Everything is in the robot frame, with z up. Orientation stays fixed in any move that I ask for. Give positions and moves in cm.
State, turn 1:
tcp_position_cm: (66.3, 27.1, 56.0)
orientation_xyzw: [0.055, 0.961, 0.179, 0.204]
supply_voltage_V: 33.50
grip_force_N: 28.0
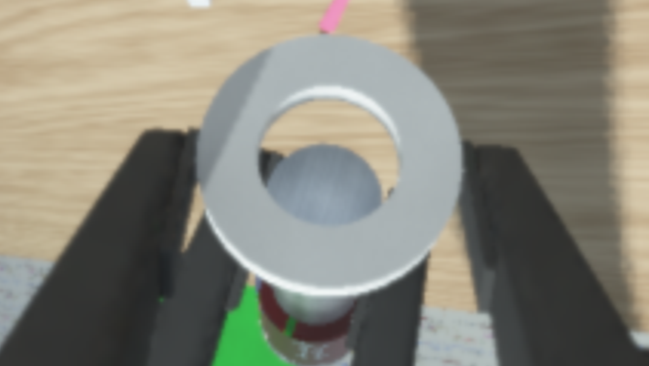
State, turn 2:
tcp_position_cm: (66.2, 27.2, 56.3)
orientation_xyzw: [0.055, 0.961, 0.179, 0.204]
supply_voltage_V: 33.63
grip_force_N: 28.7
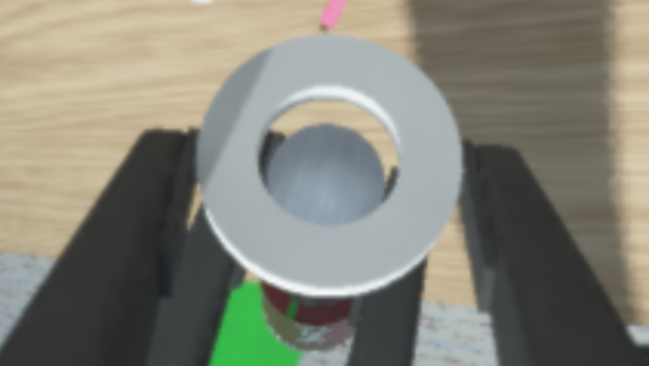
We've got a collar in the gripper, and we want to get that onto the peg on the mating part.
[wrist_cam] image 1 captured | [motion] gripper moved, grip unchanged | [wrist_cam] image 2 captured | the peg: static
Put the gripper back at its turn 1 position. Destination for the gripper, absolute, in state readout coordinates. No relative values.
(66.3, 27.1, 56.0)
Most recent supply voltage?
33.63 V
